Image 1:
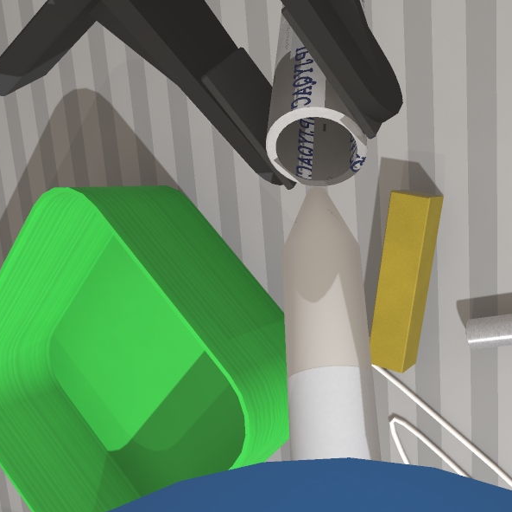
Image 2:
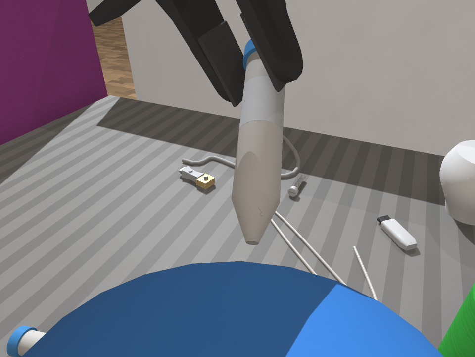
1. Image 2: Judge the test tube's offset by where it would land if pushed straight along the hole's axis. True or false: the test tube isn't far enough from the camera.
False
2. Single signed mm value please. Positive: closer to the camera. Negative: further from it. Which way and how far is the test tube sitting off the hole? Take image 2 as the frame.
-4.3
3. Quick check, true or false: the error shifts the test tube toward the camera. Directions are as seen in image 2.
False
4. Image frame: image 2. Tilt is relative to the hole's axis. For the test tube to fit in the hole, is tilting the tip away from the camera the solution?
Yes
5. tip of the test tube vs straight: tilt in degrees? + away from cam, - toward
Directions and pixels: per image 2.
-12°
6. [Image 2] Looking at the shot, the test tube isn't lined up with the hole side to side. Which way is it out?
Right
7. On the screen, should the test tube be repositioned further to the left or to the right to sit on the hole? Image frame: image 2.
It should be repositioned further to the left.
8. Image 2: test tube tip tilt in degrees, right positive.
-3
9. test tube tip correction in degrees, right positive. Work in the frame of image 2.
3
